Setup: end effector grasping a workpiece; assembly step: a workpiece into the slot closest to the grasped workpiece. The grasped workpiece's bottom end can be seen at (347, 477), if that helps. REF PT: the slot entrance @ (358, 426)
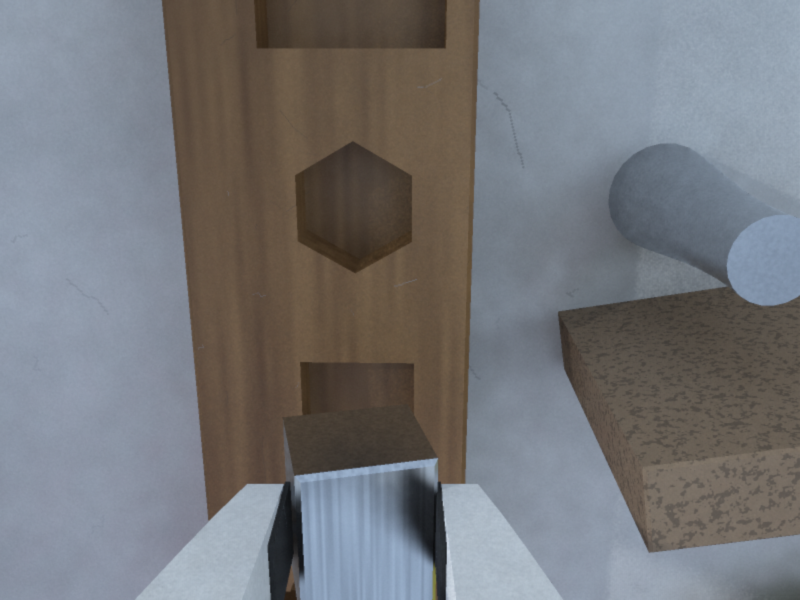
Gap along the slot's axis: 2.49 cm

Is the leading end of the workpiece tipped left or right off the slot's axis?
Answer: Left

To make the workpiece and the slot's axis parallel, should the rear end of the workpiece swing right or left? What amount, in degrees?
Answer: 15° left
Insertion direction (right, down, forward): [0.03, -0.30, 0.95]

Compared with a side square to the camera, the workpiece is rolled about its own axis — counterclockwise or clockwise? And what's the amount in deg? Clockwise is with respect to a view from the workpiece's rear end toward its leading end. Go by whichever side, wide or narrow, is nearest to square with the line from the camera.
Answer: 14° clockwise

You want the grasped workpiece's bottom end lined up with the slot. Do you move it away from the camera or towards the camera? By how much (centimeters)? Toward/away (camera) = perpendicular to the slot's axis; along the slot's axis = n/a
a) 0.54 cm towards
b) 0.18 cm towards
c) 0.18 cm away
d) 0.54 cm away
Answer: c

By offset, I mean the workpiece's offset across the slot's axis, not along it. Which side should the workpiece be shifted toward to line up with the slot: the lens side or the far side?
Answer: the far side
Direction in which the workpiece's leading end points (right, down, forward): [-0.23, -0.31, 0.92]
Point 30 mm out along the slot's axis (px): (345, 500)
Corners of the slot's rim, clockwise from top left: (300, 362), (414, 363), (413, 487), (305, 486)

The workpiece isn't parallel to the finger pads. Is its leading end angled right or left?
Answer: Left
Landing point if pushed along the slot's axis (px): (357, 419)
